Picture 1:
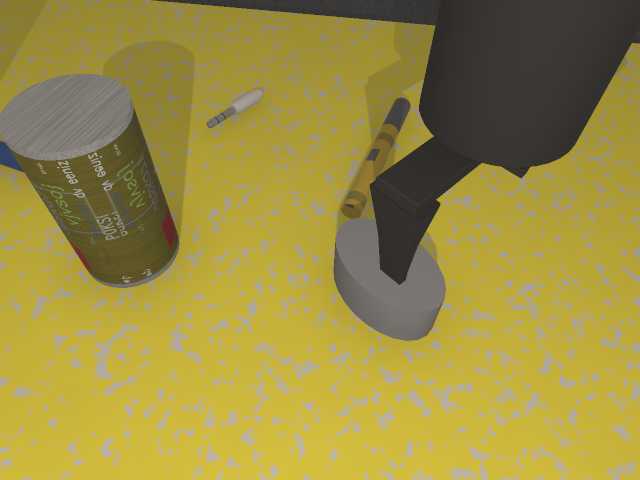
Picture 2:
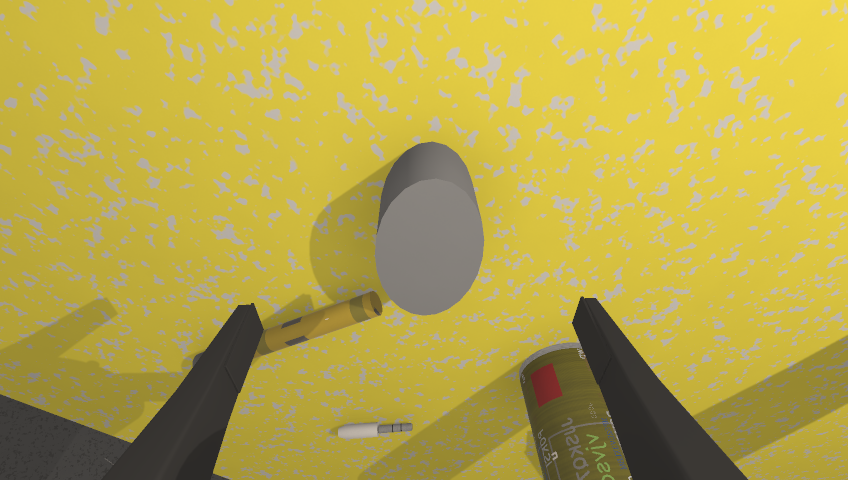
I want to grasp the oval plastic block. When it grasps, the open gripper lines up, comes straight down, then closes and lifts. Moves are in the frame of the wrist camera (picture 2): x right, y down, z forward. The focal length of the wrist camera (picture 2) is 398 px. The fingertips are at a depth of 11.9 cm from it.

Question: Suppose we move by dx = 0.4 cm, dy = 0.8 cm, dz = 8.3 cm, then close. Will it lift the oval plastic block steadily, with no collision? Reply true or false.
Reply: false

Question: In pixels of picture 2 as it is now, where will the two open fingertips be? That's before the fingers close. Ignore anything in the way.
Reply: [334, 301] and [520, 297]

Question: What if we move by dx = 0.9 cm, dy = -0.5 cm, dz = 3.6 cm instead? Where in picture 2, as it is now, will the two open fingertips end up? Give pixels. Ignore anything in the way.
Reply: [321, 286] and [565, 282]

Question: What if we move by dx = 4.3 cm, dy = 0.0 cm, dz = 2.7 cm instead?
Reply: [406, 302] and [664, 297]
